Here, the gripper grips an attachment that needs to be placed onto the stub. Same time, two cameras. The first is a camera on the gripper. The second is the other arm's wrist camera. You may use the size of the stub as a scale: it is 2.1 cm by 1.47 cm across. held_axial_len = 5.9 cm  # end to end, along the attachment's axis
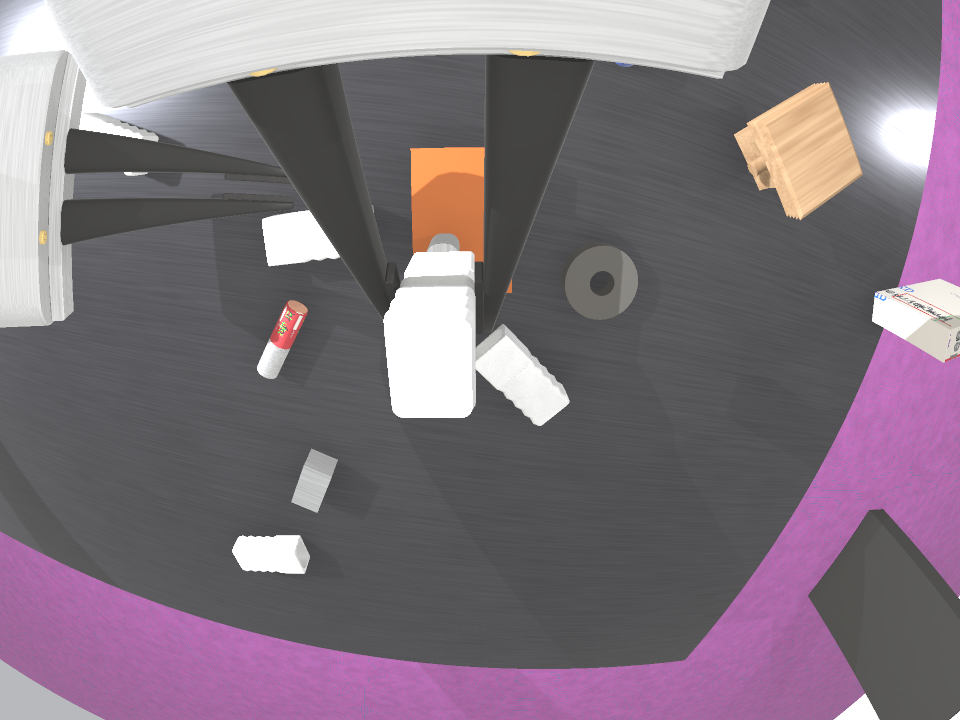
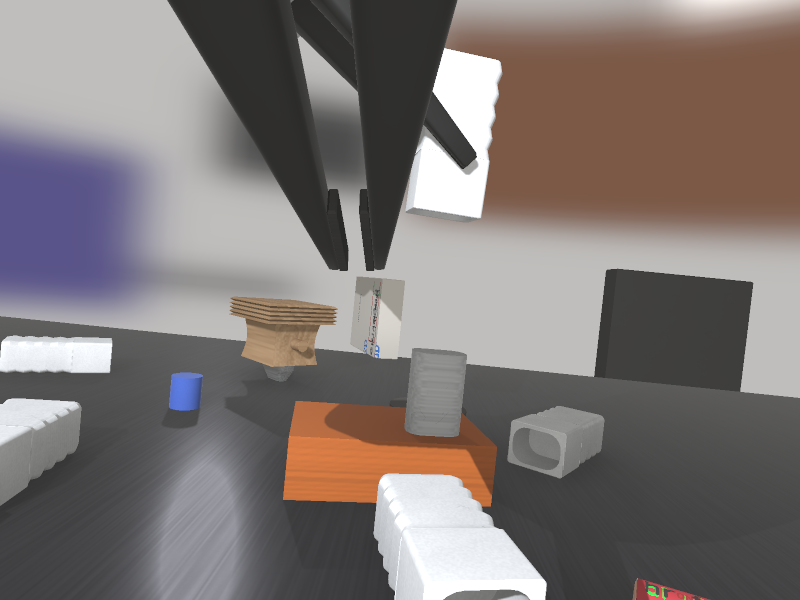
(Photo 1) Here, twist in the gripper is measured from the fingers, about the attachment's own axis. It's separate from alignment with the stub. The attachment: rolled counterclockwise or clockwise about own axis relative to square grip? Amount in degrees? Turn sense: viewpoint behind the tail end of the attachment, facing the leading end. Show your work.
Across its leading end, its midline runs from (415, 290) to (474, 289)
Square in the fingers, that would run from (415, 290) to (474, 289)
So it's rolled about 0°
=> 0°
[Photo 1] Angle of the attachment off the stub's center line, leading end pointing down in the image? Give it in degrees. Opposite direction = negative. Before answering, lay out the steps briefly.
Leading end at (444, 289)
50 mm back along its center line: (432, 354)
If it were straight, that would be at (437, 346)
The difference has a component of 7.8 px down in the image
At about 3.89 px/mm, that's 7.8 / 3.89 = 2.0 mm
Its tail end leans asin(2.0 / 50) = 2° that way, so its leading end points up in the image
=> -2
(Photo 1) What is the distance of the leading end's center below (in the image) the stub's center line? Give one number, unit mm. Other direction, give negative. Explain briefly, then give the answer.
Leading end at (444, 289), stub at (442, 266)
Gap along the axis ≈ 52.9 mm
Pushed straight on, it lands at (449, 258)
Its miss has a component of 8.3 px up in the image
Scale that way ≈ 2.19 px/mm
Offset = 8.3 / 2.19 = 3.8 mm
=> -3.8
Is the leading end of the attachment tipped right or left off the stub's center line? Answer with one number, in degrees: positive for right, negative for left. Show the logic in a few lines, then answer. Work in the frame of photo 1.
Leading end at (444, 289)
50 mm back along its center line: (432, 354)
If it were straight, that would be at (437, 346)
The difference has a component of 4.6 px left
At about 4.21 px/mm, that's 4.6 / 4.21 = 1.1 mm
Its tail end leans asin(1.1 / 50) = 1° that way, so its leading end points right
=> 1
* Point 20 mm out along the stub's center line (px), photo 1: (440, 277)
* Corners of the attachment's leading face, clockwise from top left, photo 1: (413, 252), (474, 251), (475, 326), (417, 326)
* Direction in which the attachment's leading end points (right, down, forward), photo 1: [-0.01, -0.44, 0.90]
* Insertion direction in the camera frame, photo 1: [-0.03, -0.41, 0.91]
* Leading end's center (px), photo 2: (441, 215)
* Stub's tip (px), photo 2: (439, 351)
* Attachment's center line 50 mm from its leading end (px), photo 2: (460, 86)
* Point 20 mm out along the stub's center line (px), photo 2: (444, 300)
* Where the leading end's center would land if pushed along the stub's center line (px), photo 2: (428, 350)
